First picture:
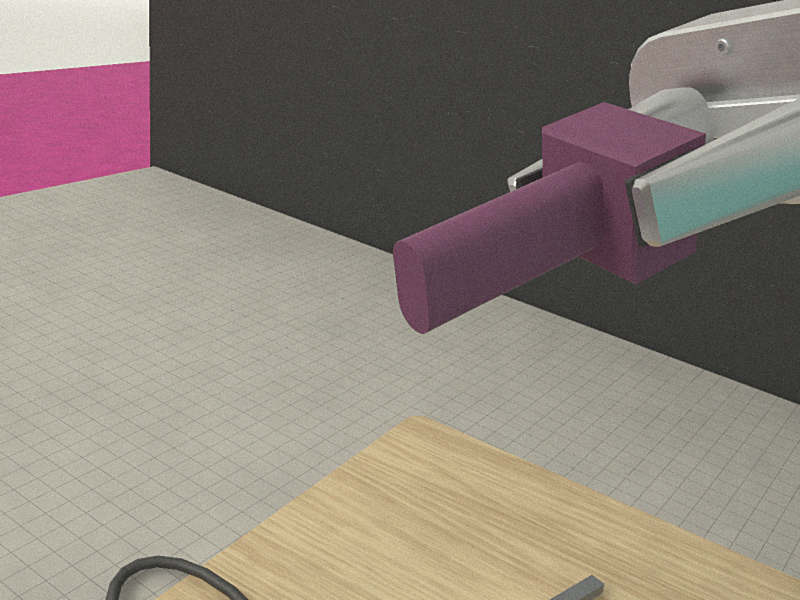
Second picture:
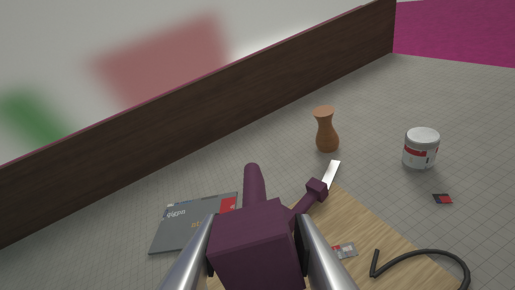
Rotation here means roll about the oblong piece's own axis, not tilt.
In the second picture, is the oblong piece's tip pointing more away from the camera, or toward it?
away
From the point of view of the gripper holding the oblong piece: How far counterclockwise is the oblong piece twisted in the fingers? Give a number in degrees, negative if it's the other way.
18
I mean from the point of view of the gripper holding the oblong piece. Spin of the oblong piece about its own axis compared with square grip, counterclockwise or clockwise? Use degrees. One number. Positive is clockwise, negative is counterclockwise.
-18
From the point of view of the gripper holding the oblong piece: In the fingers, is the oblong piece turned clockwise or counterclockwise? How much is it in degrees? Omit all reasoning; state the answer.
counterclockwise, 18°
